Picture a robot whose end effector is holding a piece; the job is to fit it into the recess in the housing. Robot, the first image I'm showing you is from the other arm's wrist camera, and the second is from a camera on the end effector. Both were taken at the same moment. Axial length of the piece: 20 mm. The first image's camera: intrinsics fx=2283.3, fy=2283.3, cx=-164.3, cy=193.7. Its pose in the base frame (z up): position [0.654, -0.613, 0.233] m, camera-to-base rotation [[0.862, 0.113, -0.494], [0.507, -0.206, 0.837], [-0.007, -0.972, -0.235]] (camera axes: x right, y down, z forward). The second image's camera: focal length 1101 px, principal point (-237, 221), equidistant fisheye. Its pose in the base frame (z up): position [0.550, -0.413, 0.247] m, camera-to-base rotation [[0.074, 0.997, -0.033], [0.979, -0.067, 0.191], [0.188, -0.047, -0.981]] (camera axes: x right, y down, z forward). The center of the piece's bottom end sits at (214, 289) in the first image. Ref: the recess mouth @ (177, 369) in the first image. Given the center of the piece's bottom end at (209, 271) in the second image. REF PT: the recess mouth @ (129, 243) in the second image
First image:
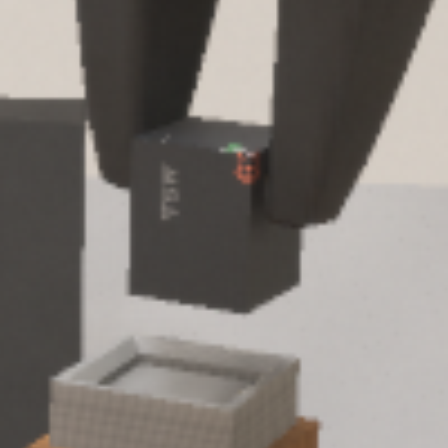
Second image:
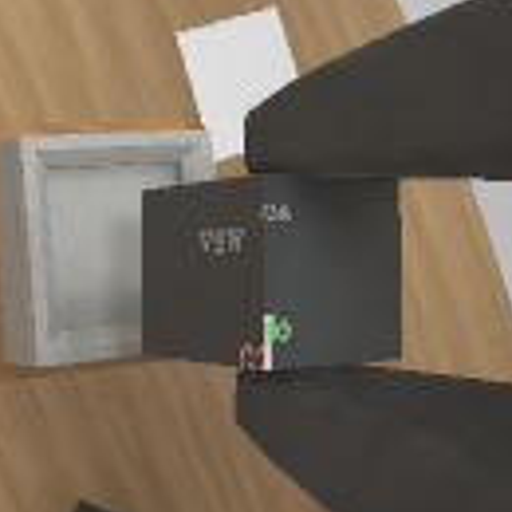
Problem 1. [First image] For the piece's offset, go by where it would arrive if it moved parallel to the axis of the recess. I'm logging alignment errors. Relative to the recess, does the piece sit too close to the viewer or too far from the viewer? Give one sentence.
It sits too far from the viewer.
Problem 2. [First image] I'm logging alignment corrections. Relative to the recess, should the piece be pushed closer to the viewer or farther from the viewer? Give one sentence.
It should be pushed closer to the viewer.
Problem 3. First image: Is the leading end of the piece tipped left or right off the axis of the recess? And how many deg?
0°
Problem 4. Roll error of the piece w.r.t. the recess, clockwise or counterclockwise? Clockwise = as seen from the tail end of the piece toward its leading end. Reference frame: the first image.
clockwise
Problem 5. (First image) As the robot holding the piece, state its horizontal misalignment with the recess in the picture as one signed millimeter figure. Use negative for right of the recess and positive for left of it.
-4.4 mm
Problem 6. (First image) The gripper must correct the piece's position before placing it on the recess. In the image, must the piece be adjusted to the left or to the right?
To the left
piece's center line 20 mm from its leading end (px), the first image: (219, 134)
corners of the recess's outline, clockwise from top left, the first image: (85, 377), (140, 341), (266, 360), (216, 399)
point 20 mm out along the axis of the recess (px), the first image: (181, 215)
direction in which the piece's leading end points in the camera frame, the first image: [0.01, 0.97, 0.24]
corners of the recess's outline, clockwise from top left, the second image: (51, 166), (189, 159), (201, 316), (64, 332)
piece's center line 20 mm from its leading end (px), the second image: (336, 270)
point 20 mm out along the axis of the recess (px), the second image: (236, 237)
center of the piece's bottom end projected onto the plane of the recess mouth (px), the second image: (158, 272)
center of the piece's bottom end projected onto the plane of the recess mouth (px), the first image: (211, 365)
